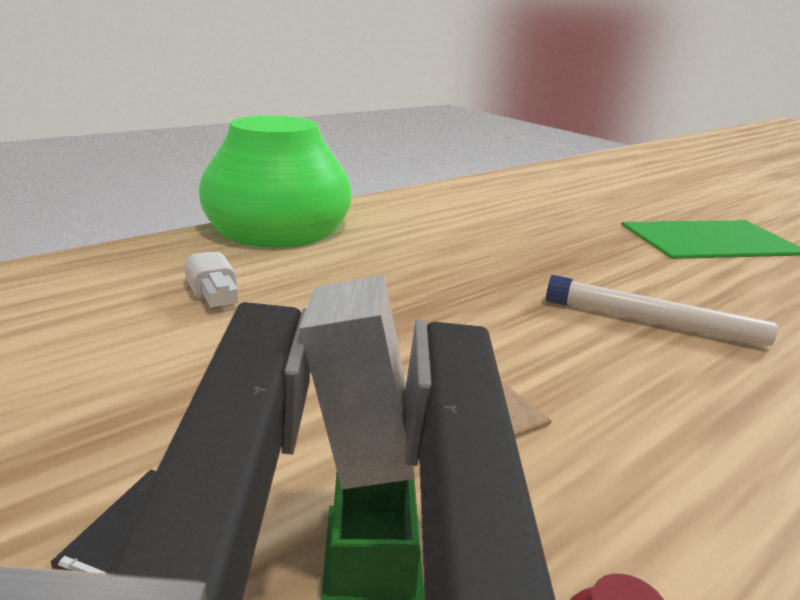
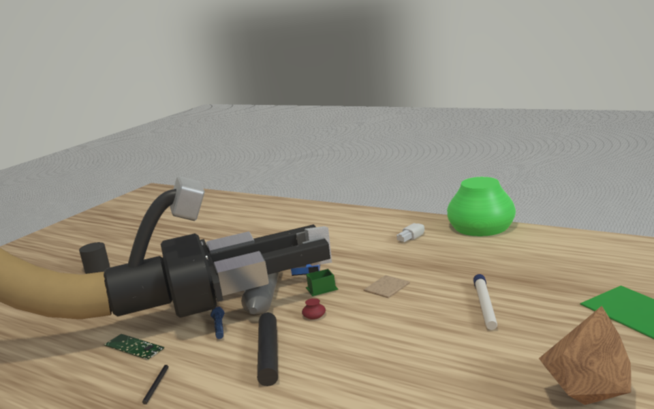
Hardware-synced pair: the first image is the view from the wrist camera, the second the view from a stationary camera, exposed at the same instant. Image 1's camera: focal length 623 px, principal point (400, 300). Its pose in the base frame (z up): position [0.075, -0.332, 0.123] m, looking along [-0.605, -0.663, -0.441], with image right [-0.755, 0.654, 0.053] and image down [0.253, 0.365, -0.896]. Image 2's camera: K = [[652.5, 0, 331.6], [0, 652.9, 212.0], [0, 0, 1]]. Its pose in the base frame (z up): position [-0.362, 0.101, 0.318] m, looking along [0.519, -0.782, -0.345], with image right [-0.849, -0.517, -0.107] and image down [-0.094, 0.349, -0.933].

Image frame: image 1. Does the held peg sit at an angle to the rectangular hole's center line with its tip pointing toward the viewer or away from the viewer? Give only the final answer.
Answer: toward
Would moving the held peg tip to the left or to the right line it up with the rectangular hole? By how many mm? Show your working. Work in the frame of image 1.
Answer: Tip at (380, 452), rectangular hole at (375, 501)
Gap along the axis ≈ 13.2 mm
Pushed straight in, it lands at (377, 496)
Its miss has a component of 2.0 px to the right
Scale that way ≈ 4.31 px/mm
Offset = 2.0 / 4.31 = 0.5 mm
Final answer: 0.5 mm left
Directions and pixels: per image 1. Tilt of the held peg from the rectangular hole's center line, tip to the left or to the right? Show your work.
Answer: Tip at (380, 452)
30 mm back along its center line: (352, 332)
If it were straight, that would be at (385, 335)
The difference has a component of 33.7 px to the left
At about 4.9 px/mm, that's 33.7 / 4.9 = 6.9 mm
Its back end leans asin(6.9 / 30) = 13° that way, so its tip points to the right
Final answer: right
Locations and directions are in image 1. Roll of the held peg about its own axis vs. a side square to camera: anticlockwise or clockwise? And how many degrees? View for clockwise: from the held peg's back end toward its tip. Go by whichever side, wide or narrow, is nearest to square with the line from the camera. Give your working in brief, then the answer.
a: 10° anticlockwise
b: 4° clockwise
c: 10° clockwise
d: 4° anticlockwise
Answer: Across its tip, its midline runs from (346, 457) to (414, 447)
Square to the camera, that would run from (346, 460) to (413, 443)
So it's rolled about 10° clockwise
Final answer: c
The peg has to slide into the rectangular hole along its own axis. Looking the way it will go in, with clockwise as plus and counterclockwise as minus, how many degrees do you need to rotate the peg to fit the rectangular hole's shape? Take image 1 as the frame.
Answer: -2°
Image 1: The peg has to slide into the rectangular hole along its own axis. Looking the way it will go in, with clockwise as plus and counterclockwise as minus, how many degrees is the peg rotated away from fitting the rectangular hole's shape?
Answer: +2°
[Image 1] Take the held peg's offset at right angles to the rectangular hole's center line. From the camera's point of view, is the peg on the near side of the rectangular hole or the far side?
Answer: The far side.
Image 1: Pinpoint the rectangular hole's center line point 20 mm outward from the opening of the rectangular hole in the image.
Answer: (378, 432)
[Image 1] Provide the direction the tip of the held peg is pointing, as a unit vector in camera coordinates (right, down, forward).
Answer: [0.18, 0.91, 0.37]
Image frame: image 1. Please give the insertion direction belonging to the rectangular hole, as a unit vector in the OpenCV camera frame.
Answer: [-0.05, 0.90, 0.44]
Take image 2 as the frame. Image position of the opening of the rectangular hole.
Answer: (320, 274)
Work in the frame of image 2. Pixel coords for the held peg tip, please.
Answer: (320, 263)
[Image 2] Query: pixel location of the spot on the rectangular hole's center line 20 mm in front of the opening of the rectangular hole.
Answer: (317, 257)
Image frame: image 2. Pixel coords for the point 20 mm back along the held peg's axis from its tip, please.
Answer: (318, 244)
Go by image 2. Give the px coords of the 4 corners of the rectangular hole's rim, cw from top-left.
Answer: (307, 274), (327, 269), (332, 274), (312, 279)
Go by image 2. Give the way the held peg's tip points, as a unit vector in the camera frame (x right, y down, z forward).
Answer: [0.10, 0.99, 0.11]
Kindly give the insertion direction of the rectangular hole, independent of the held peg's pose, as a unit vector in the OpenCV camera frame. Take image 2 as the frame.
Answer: [0.11, 0.93, 0.34]
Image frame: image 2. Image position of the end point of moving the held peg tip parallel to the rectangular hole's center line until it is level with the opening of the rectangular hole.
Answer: (321, 274)
